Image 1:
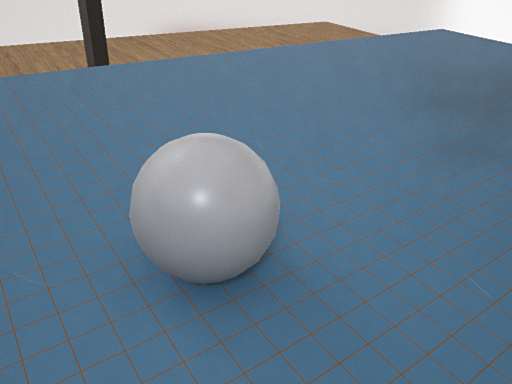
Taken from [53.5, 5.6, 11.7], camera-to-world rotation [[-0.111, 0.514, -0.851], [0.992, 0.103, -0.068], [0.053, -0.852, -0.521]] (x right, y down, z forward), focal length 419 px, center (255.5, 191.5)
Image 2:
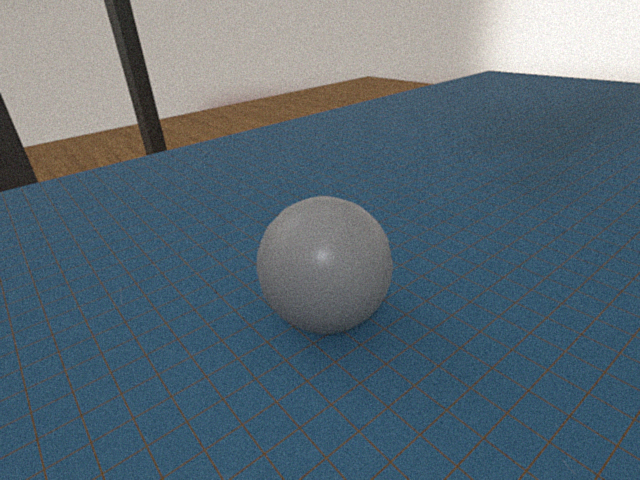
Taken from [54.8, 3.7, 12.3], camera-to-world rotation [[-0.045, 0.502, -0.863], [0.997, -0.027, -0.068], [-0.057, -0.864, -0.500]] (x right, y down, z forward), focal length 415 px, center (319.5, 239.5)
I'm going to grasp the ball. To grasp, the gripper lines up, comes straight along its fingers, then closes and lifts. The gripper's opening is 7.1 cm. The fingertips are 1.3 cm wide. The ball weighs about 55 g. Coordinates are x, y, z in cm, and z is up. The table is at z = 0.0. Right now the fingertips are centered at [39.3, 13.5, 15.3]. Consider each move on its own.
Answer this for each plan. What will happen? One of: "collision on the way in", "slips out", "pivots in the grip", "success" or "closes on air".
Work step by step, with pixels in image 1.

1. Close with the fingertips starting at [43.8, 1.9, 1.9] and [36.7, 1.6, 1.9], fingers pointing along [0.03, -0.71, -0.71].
Open fingertips: [158, 285] and [198, 178]
Their height above the table: 1.9 cm
Way in: clear.
The fingers overlap it by 4.1 cm from their tips.
Width at the pads: 5.5 cm
Once gripped, the pads press on it head-on.
Weight: about 55 g
Center of mass: [206, 207]
The pads can hold that.
Answer: success

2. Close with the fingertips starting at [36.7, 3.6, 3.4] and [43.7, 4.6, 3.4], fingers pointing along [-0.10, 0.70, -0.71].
Open fingertips: [242, 152] and [243, 256]
Their height above the table: 3.4 cm
Way in: clear.
The fingers overlap it by 3.2 cm from their tips.
Width at the pads: 5.2 cm
Once gripped, the pads press on it about 15° from head-on.
Weight: about 55 g
Center of mass: [206, 207]
The pads can hold that.
Answer: success
